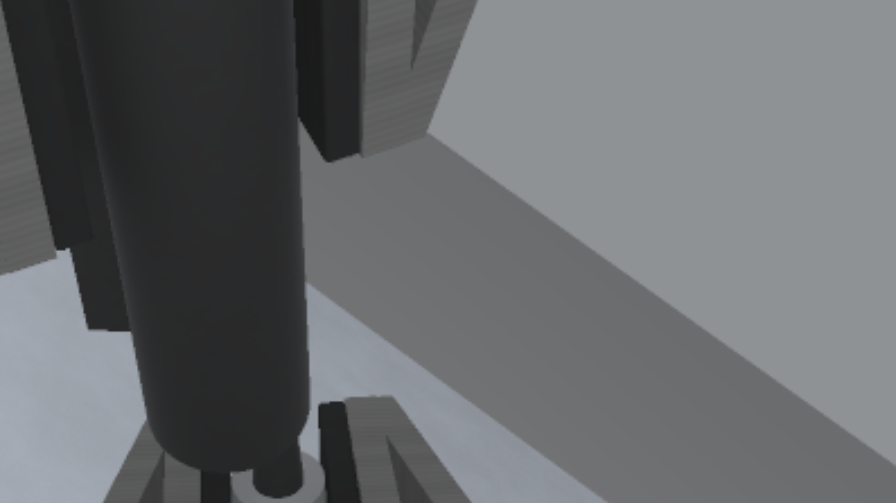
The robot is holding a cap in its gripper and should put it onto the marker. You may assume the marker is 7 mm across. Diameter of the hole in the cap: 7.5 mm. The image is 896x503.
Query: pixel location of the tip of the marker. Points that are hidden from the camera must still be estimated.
(274, 384)

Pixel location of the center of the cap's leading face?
(228, 404)

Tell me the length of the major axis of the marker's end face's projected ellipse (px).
33 px

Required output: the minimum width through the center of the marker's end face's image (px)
22 px

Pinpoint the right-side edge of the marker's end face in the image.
(291, 383)

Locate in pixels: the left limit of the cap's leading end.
(146, 409)

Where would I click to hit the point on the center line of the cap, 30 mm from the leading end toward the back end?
(187, 45)

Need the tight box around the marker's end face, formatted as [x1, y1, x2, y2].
[258, 373, 291, 395]

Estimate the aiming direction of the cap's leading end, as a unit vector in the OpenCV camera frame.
[0.04, 0.69, 0.72]

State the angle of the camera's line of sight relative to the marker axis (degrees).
48.8 deg

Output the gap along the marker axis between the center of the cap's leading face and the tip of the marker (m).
0.001 m

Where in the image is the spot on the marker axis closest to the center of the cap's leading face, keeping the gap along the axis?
(274, 369)

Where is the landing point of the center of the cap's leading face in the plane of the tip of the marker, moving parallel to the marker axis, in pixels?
(229, 419)

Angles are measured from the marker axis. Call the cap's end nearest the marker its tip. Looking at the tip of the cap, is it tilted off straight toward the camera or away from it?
Away

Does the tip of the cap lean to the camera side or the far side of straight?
It leans to the far side, by 13.8°.

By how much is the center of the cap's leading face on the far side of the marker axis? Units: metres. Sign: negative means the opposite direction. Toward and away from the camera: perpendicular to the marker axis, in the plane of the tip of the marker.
-0.003

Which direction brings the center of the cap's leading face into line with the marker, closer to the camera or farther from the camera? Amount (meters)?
Farther, 0.003 m
